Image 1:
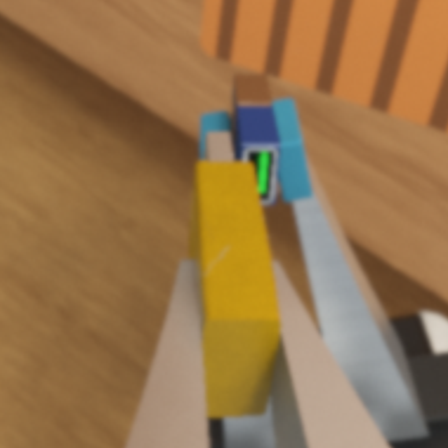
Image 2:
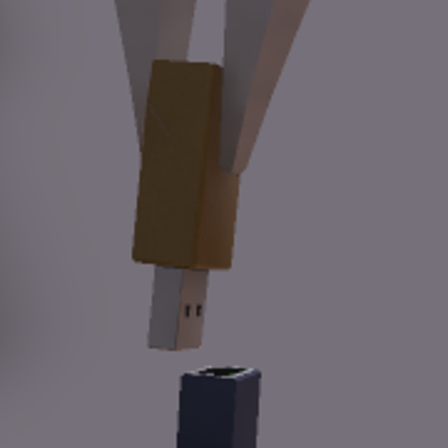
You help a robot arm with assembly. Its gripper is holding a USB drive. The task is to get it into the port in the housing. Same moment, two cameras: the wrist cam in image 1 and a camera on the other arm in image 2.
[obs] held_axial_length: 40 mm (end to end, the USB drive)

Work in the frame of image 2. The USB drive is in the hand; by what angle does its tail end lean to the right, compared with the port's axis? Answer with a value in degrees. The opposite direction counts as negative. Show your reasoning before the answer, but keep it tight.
Tip at [174, 347]
30 mm back along its center line: [194, 143]
If it were straight, that would be at [187, 142]
The difference has a component of 7.6 px to the right
At about 6.87 px/mm, that's 7.6 / 6.87 = 1.1 mm
Its tail end leans asin(1.1 / 30) = 2° that way, so its tip points to the left
=> 2
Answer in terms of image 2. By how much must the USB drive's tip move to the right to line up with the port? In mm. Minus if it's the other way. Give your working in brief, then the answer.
Tip at [174, 347], port at [222, 371]
Gap along the axis ≈ 2.2 mm
Pushed straight in, it lands at [173, 362]
Its miss has a component of 49.0 px to the left
Scale that way ≈ 6.95 px/mm
Offset = 49.0 / 6.95 = 7.1 mm
=> 7.1
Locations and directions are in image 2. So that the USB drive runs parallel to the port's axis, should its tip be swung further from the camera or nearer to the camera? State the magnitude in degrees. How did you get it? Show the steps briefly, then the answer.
If it were straight, the USB drive would be seen about 85° from end-on
It's seen about 86° from end-on
Its tail end leans 86 - 85 = 1° further from the camera, so its tip points nearer to the camera
=> further, 1 degree
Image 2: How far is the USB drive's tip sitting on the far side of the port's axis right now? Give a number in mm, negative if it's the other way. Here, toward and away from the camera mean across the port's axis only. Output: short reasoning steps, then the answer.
Image 2: tip at [174, 347], port at [222, 371]
Image 1: tip at [215, 156], port at [259, 176]
Let g be the gap along the axis, d the offset away from image 2's camera, and s the offset to the right in image 2
s ≈ -7.0 mm
In image 2 it looks 3.1 mm out along the axis: 1.0 g + 0.1 d = 3.1
In image 1 it looks -4.5 mm out along the axis: 0.67 g - 0.74 d - 0.06 s = -4.5
Solving: g = 2.2 mm, d = 8.7 mm
=> 8.7
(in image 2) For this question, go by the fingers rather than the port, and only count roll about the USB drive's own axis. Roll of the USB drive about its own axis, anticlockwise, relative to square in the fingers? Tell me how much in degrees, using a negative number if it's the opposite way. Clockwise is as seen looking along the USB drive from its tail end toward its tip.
0
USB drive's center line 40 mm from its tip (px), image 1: [236, 366]
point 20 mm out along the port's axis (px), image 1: [271, 260]
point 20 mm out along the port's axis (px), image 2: [231, 229]
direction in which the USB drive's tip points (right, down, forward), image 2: [-0.10, 0.99, 0.05]
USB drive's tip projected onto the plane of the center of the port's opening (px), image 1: [215, 149]
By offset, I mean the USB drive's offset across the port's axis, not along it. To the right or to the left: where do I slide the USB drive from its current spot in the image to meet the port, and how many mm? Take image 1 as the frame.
To the right, 8.1 mm
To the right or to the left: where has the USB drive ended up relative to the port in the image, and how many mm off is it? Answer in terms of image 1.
To the left, 8.1 mm
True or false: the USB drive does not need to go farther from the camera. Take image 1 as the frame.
False
